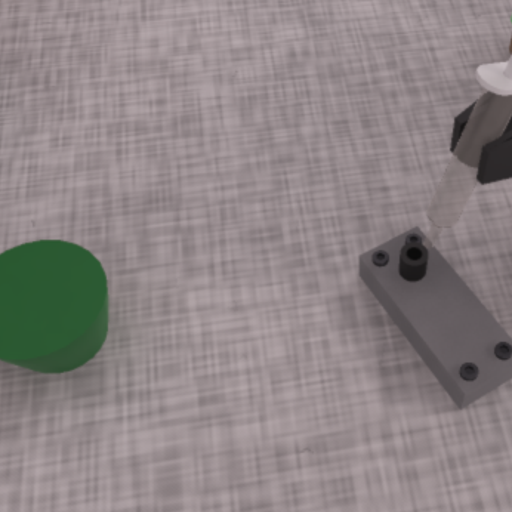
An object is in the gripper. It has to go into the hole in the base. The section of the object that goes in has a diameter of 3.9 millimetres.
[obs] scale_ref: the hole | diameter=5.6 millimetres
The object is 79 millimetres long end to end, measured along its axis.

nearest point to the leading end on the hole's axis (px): (416, 234)
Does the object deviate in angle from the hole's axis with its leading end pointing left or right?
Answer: left
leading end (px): (427, 245)
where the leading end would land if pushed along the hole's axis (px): (425, 264)
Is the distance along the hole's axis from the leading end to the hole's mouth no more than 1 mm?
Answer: no
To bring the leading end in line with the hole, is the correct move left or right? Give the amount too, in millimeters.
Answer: left, 4.1 mm
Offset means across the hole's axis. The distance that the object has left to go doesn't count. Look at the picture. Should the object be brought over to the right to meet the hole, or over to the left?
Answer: left
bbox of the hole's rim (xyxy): [406, 247, 422, 260]
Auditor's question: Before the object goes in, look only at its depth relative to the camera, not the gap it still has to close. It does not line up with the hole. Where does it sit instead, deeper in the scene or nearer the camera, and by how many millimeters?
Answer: Nearer the camera, 4.0 mm
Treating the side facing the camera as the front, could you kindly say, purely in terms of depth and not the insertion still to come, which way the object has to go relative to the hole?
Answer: Toward the back
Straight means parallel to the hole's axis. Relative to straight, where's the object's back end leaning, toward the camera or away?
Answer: It's leaning away from the camera.
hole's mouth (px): (414, 253)
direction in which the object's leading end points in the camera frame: [-0.29, 0.63, 0.72]
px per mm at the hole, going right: 2.9
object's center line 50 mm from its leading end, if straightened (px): (442, 132)
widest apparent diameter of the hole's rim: 16 px
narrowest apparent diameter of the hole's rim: 13 px
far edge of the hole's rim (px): (415, 247)
